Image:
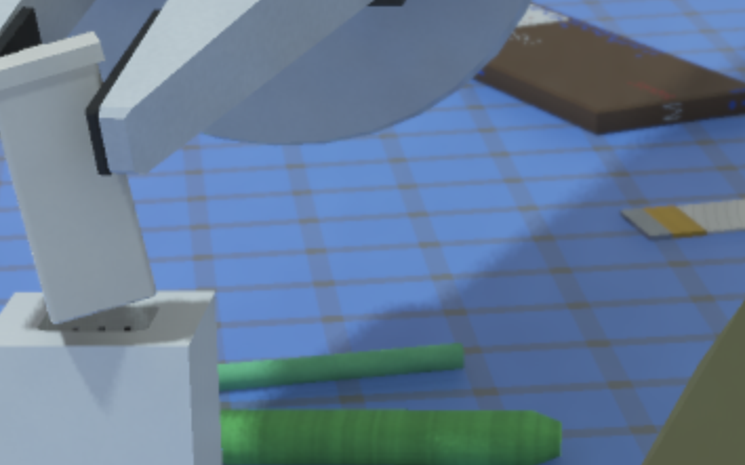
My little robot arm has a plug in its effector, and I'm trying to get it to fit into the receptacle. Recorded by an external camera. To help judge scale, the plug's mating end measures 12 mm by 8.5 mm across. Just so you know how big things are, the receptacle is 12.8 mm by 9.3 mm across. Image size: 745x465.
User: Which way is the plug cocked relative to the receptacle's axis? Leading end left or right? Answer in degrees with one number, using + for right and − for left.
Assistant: +11.3
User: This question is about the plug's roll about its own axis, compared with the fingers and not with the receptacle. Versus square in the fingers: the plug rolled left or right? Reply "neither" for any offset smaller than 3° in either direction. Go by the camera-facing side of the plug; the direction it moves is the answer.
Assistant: right
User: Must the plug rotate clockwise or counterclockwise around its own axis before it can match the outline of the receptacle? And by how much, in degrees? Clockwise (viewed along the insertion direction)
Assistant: clockwise, 16.0°
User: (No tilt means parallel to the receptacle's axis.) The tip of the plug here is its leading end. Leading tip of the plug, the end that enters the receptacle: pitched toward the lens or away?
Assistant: Toward the lens
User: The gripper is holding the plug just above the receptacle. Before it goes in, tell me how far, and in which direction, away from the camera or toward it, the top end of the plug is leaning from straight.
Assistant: 3.4 degrees, away from the camera
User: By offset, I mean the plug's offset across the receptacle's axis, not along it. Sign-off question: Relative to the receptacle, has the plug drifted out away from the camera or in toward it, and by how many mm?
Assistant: In toward the camera, 7.4 mm
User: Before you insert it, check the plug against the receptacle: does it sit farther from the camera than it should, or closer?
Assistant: Closer
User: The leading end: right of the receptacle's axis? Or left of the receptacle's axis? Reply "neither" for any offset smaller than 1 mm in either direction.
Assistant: neither
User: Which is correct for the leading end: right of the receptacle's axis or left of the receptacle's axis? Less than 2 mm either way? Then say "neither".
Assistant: neither
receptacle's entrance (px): (98, 318)
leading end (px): (102, 302)
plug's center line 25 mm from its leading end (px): (43, 82)
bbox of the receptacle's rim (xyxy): [35, 305, 160, 330]
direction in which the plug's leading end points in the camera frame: [0.26, 0.91, 0.33]
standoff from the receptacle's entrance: 4.1 mm
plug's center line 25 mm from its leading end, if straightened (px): (89, 77)
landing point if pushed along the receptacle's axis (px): (104, 338)
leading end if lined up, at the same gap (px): (96, 283)
